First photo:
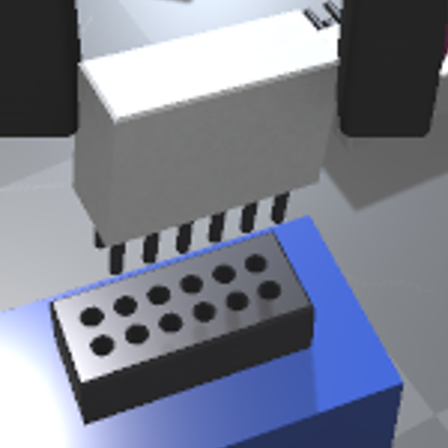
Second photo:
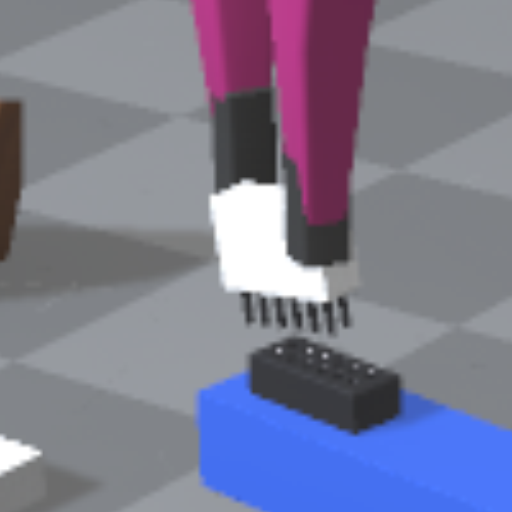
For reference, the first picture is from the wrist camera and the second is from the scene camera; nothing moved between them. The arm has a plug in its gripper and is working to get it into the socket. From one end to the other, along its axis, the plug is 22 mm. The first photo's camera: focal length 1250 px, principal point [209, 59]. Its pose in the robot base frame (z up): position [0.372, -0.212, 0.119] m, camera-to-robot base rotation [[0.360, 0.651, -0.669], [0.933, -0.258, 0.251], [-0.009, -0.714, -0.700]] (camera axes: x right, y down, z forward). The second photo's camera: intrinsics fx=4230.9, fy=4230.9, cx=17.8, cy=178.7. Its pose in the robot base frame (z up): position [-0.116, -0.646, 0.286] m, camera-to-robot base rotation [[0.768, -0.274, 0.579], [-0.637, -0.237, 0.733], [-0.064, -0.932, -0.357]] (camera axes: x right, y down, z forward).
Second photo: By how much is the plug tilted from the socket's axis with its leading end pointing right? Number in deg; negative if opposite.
+6
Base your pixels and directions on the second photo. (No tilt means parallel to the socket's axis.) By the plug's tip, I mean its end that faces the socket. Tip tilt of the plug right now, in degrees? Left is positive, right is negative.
-6°
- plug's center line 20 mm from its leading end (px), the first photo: [212, 76]
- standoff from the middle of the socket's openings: 7 mm
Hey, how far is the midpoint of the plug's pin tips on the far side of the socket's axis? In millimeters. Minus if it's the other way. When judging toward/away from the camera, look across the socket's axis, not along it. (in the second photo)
0
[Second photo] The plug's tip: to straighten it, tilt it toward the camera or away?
Away, by 4°.
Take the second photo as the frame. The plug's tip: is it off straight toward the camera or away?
Toward, by 4°.
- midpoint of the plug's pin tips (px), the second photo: [298, 324]
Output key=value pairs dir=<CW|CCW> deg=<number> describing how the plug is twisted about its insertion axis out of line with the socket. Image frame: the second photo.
dir=CCW deg=6
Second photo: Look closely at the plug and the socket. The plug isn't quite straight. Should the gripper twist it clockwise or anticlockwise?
clockwise
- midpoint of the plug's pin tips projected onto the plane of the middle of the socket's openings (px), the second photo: [300, 365]
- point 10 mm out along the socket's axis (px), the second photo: [321, 305]
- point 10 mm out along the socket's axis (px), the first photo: [178, 241]
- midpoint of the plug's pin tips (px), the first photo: [190, 230]
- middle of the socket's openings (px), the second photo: [323, 363]
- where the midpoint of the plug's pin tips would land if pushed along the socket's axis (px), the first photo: [192, 273]
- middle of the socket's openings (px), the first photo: [181, 303]
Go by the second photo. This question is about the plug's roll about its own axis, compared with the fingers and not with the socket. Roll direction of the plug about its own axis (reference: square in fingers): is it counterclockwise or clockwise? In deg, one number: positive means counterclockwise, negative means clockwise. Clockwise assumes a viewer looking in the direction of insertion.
+27
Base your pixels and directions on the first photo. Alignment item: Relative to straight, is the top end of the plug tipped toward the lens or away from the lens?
The top end is tipped 4° away from the lens.
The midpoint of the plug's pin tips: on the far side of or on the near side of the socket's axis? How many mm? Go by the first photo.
far side, 4 mm
